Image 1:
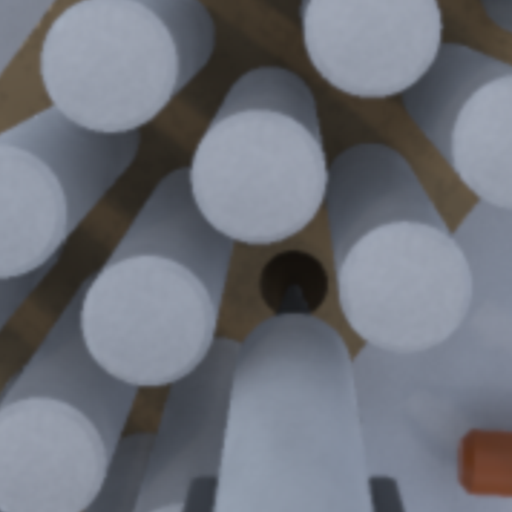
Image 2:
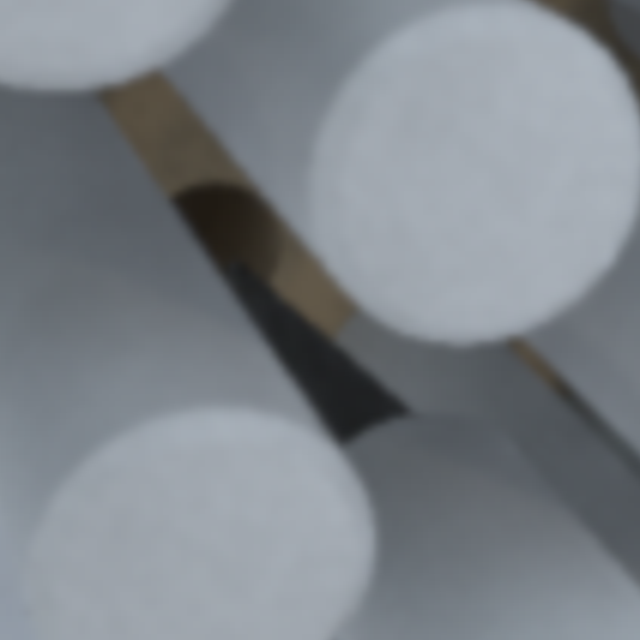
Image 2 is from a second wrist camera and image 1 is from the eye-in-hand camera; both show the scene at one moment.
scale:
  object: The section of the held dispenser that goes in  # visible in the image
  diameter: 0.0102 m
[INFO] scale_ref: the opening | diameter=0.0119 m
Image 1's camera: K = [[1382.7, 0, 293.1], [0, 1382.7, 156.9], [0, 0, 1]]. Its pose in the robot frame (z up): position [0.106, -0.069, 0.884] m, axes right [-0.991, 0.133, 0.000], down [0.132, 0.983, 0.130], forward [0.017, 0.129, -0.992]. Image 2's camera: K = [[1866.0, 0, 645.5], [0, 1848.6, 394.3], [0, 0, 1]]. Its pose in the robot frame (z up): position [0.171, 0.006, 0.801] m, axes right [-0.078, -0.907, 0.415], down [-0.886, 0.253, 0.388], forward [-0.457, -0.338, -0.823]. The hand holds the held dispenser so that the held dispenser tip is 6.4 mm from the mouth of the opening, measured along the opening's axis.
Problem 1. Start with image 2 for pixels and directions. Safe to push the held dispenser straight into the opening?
Yes. It's lined up and straight, so slide it straight in.
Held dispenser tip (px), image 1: (293, 290)
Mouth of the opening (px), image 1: (293, 284)
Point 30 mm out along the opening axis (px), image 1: (293, 328)
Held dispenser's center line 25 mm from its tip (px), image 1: (293, 328)
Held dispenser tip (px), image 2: (236, 272)
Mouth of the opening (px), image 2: (214, 248)
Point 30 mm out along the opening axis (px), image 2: (309, 383)
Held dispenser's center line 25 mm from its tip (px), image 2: (320, 389)
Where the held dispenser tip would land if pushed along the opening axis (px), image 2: (219, 247)
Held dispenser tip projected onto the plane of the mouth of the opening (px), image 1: (293, 281)
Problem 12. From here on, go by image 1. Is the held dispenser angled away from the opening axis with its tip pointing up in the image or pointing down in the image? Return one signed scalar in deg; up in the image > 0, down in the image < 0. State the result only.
0
